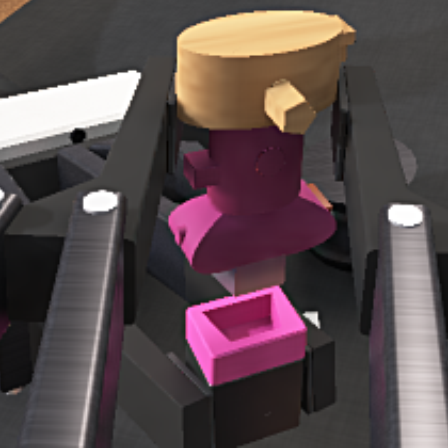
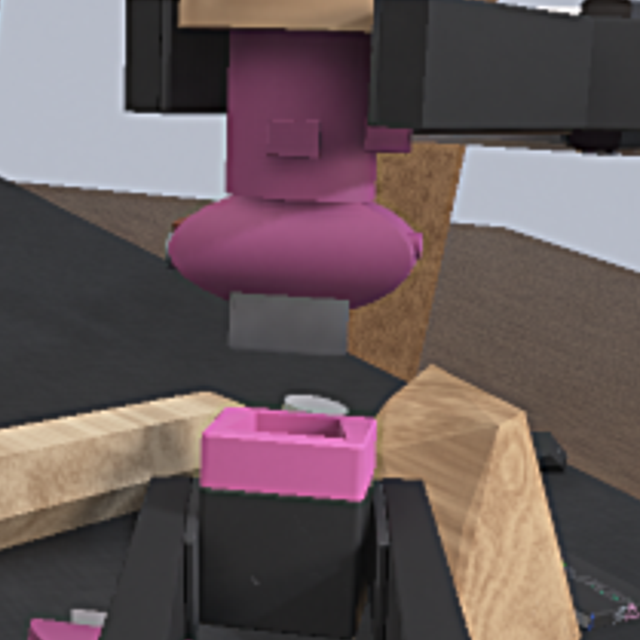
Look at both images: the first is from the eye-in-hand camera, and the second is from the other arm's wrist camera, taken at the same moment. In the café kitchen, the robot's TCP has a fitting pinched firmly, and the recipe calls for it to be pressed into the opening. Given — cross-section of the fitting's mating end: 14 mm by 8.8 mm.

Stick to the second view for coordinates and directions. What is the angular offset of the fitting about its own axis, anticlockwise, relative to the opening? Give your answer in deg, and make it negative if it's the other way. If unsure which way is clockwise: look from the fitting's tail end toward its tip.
0

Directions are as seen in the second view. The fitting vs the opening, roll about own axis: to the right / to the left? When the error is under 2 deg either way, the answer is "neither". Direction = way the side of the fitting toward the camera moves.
neither

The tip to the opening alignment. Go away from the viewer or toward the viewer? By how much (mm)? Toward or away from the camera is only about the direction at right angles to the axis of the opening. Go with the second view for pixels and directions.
0.1 mm toward

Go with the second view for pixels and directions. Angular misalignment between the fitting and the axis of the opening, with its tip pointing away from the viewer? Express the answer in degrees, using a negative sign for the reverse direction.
0

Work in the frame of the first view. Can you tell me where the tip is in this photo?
[249, 276]

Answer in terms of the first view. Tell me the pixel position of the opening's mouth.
[246, 318]

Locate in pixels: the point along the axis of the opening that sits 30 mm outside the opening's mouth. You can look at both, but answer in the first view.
[253, 183]

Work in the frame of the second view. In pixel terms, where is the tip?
[293, 347]

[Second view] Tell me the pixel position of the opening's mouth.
[291, 424]

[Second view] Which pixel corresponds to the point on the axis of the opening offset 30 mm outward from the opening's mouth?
[302, 176]

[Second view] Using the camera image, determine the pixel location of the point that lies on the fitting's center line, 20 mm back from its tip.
[300, 180]

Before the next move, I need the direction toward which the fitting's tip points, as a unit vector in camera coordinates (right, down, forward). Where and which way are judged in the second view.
[-0.04, 0.98, 0.18]

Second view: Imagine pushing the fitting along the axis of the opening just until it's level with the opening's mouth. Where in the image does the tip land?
[289, 424]

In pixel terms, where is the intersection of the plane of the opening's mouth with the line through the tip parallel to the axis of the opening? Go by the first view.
[247, 317]
